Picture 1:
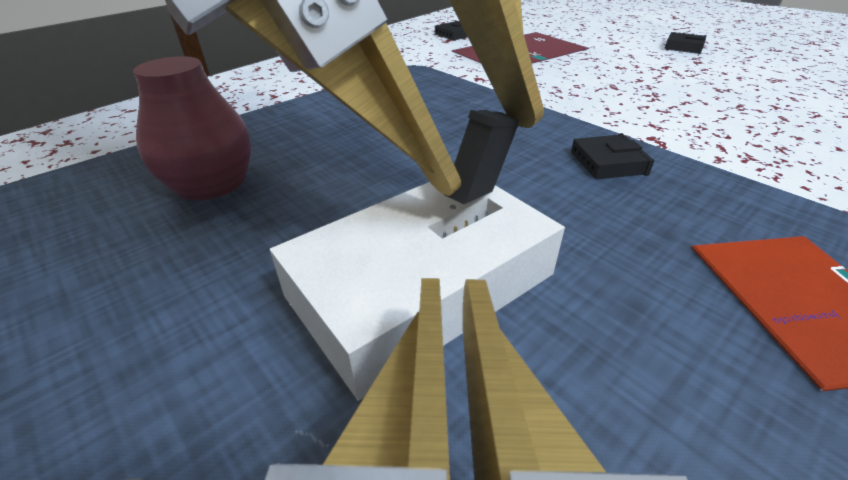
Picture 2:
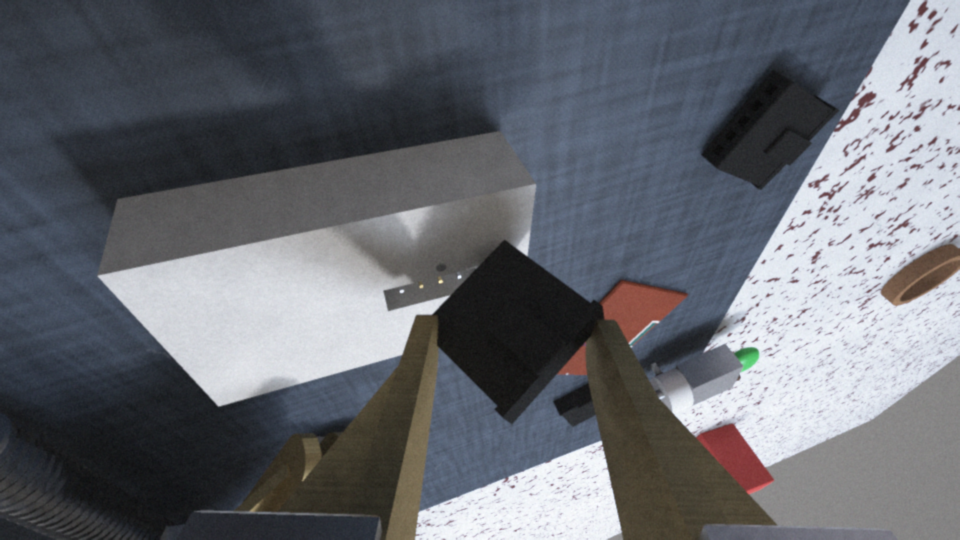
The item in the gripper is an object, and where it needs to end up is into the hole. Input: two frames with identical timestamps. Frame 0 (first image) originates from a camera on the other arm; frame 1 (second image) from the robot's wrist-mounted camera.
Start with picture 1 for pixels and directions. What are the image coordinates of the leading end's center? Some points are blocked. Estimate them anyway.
(469, 194)

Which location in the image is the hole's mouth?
(466, 217)

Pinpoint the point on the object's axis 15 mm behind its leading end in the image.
(487, 146)

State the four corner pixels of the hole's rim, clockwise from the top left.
(427, 226), (487, 197), (503, 207), (442, 238)

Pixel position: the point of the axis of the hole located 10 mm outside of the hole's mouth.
(468, 188)

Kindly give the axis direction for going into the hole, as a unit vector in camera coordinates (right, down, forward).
[0.01, 0.77, 0.64]

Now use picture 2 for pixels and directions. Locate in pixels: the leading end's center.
(467, 289)

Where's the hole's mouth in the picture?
(442, 286)

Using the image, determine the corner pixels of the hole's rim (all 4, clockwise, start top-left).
(383, 290), (497, 262), (495, 283), (387, 311)

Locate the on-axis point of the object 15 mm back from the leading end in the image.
(520, 334)

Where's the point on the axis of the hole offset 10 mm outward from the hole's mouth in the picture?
(456, 323)

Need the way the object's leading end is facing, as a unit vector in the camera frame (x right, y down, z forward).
[-0.67, -0.55, 0.49]

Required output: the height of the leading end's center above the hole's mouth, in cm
0.49

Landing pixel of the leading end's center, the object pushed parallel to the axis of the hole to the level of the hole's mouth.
(459, 271)

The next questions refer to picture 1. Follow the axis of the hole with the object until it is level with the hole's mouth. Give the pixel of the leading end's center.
(468, 207)

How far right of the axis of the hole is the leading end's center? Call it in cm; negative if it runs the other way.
0.05

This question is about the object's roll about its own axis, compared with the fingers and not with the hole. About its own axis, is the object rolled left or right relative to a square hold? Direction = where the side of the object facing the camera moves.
Right

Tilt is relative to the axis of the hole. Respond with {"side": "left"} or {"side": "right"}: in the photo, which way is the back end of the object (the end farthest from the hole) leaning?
{"side": "right"}

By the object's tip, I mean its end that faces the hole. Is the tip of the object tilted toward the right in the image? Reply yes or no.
no

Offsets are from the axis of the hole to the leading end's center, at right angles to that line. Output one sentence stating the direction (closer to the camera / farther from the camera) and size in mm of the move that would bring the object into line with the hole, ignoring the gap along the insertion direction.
Move it 5.1 mm closer to the camera.

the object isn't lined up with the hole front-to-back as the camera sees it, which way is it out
back, away from the camera

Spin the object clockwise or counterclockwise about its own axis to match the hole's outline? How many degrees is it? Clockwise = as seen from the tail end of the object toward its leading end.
22.3 deg clockwise

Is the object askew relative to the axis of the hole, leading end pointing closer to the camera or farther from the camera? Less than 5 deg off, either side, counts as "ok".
Closer

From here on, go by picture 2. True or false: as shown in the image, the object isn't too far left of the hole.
True

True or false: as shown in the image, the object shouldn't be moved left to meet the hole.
False
